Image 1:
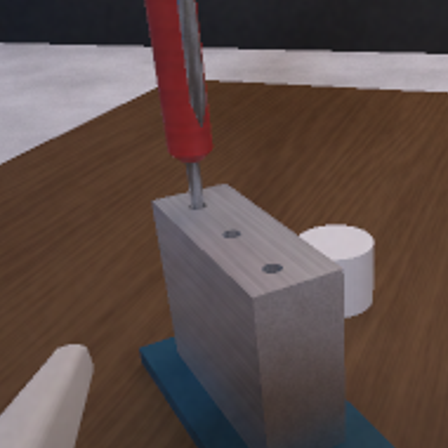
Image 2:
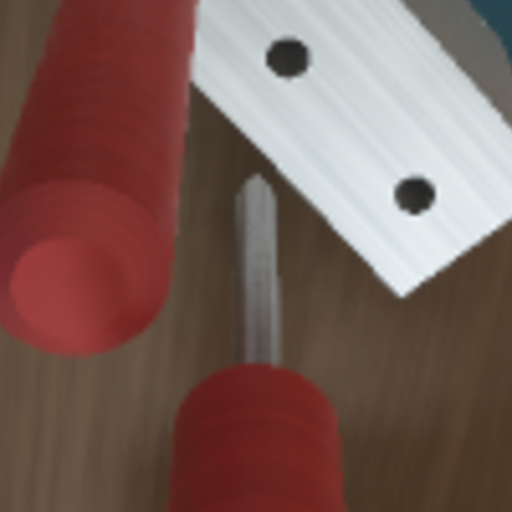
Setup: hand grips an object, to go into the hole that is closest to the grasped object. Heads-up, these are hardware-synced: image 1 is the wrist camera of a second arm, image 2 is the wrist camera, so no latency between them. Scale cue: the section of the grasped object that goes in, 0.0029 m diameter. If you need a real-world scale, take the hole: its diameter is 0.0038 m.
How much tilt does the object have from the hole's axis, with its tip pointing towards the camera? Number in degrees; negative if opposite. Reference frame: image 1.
0.0
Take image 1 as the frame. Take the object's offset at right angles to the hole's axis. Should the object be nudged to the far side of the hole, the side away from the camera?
Yes
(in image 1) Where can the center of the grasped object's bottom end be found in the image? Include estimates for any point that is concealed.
(201, 126)
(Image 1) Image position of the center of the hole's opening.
(231, 234)
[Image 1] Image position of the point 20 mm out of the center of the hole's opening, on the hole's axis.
(221, 136)
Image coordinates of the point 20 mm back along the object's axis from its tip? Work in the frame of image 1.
(186, 7)
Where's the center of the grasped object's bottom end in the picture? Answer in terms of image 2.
(255, 177)
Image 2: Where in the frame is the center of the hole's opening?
(288, 58)
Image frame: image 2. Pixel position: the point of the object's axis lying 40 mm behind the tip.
(255, 455)
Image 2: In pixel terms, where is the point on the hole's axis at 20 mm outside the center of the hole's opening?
(292, 141)
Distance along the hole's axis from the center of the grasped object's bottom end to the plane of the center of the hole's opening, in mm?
22.4 mm
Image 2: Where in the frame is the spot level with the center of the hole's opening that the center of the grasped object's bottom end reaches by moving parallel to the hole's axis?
(255, 80)
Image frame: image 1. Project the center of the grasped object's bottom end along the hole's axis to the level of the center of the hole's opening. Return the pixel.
(215, 238)
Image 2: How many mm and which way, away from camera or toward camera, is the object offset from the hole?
2.0 mm away from the camera.
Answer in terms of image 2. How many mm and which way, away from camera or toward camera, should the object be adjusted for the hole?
2.0 mm toward the camera.
